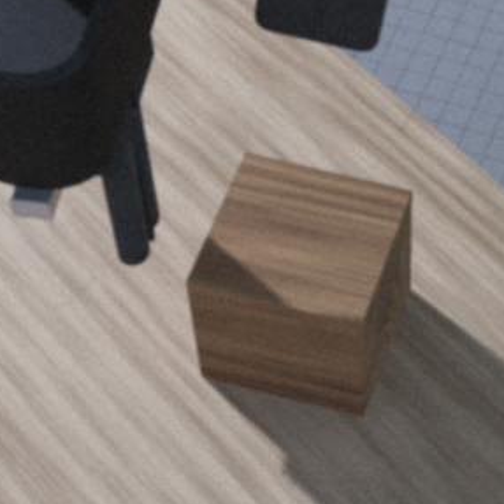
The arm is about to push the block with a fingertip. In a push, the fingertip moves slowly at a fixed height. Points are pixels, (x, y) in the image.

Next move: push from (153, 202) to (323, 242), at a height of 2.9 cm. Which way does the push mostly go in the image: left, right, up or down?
right

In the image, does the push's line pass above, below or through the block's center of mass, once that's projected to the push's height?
Above it

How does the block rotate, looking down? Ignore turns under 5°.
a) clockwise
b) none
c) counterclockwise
a
